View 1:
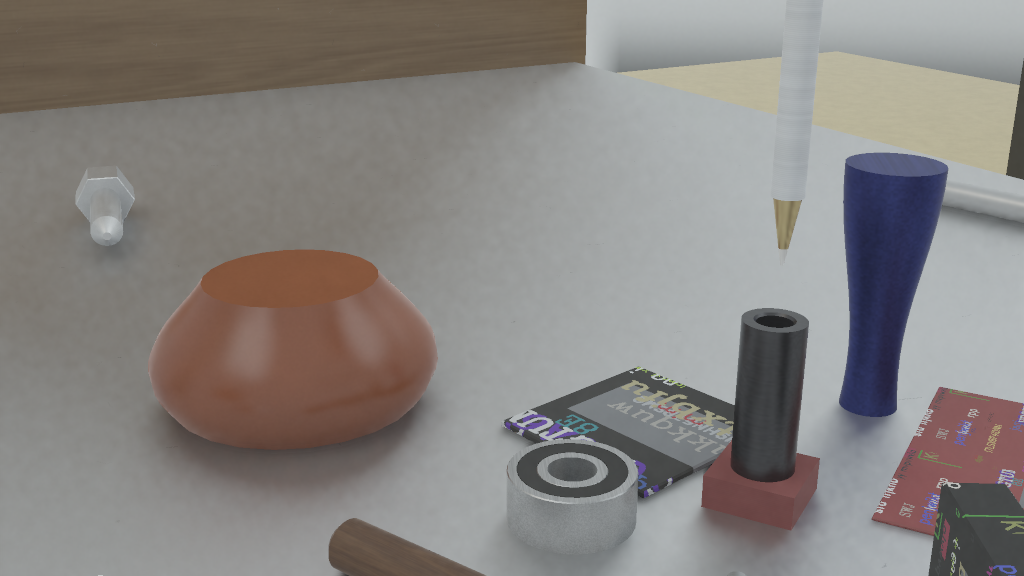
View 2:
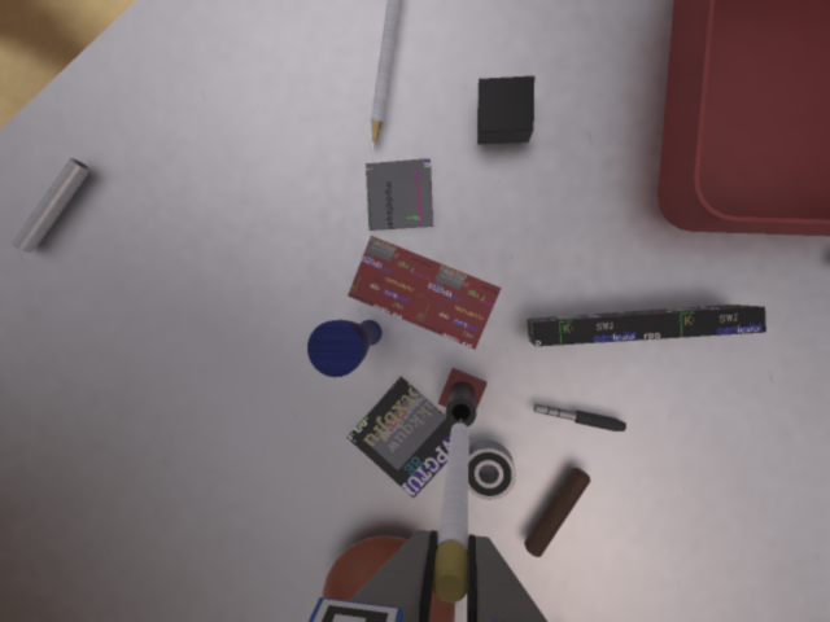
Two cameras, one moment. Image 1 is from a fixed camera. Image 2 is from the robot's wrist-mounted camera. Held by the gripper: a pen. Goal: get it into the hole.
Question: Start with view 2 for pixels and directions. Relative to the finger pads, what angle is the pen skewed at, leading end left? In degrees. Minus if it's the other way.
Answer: 0
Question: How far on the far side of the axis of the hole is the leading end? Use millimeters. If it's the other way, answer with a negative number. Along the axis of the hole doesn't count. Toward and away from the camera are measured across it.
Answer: -1
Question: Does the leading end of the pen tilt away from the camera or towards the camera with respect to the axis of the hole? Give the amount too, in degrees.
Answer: 0°
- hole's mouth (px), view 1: (775, 319)
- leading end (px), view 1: (781, 264)
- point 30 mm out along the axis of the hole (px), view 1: (783, 218)
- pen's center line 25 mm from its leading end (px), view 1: (789, 178)
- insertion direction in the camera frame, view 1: [0.00, 0.94, 0.34]
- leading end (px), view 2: (460, 420)
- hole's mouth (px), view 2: (461, 413)
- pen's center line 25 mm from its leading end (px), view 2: (459, 434)
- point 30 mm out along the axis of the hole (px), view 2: (460, 428)
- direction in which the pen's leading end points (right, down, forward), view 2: [0.12, -0.06, 0.99]
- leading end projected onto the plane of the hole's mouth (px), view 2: (461, 412)
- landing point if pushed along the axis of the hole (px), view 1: (777, 320)
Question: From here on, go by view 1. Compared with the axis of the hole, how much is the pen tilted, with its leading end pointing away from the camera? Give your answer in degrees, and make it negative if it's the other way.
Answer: 0
